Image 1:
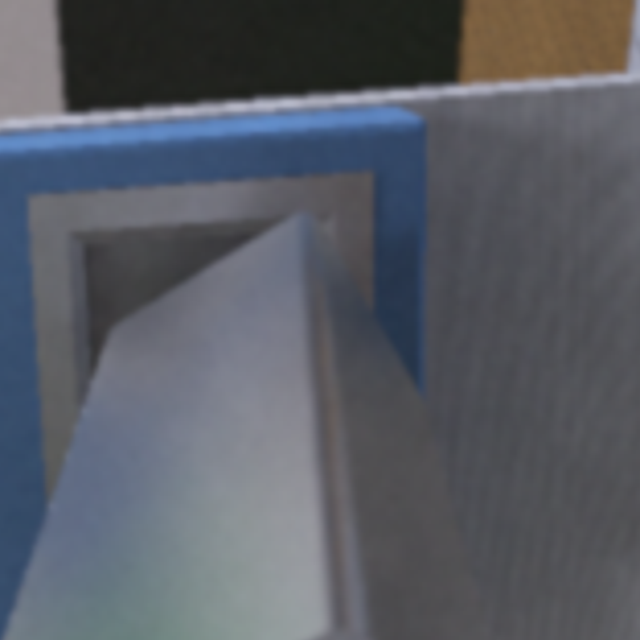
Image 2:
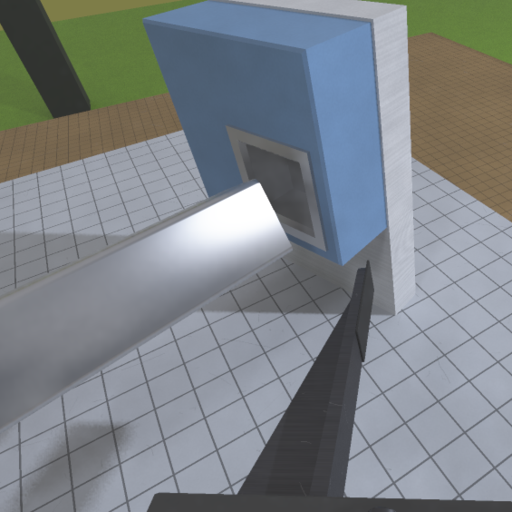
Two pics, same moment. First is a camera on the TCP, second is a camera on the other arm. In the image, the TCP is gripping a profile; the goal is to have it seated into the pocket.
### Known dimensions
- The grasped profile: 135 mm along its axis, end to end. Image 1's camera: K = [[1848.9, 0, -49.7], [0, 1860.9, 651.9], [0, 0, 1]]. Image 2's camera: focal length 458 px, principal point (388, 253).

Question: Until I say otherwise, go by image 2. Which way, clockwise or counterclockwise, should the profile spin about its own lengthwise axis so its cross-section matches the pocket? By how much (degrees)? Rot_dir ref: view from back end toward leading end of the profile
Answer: 29 degrees clockwise
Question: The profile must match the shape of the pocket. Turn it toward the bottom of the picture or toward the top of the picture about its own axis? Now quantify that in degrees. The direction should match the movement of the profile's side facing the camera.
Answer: 29 degrees down
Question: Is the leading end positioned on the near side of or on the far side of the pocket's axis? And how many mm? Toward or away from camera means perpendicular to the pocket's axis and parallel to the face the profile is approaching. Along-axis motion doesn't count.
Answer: 5 mm to the far side
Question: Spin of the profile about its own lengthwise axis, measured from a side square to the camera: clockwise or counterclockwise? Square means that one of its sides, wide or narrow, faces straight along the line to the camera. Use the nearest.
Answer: clockwise
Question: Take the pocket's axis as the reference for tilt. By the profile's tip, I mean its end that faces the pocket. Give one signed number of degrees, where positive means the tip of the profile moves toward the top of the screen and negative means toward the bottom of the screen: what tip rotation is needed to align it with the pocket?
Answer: 5
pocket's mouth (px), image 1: (204, 355)
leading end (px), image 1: (264, 372)
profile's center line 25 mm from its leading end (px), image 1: (263, 427)
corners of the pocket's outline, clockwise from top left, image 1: (83, 246), (319, 230), (322, 461), (95, 473)
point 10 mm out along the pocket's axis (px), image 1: (206, 369)
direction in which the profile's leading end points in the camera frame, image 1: [0.16, -0.39, 0.91]
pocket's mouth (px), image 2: (276, 189)
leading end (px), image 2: (257, 219)
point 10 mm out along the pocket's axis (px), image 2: (257, 201)
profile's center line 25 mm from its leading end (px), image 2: (201, 250)
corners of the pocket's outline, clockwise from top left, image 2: (241, 145), (296, 165), (310, 232), (260, 209)
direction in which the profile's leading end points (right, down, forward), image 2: [0.64, -0.48, 0.60]
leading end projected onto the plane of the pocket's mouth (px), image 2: (280, 204)
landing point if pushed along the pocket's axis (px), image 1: (259, 354)
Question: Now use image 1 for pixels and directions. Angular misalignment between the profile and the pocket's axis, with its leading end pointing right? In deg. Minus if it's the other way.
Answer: 3
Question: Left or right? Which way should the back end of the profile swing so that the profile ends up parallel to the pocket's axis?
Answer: right
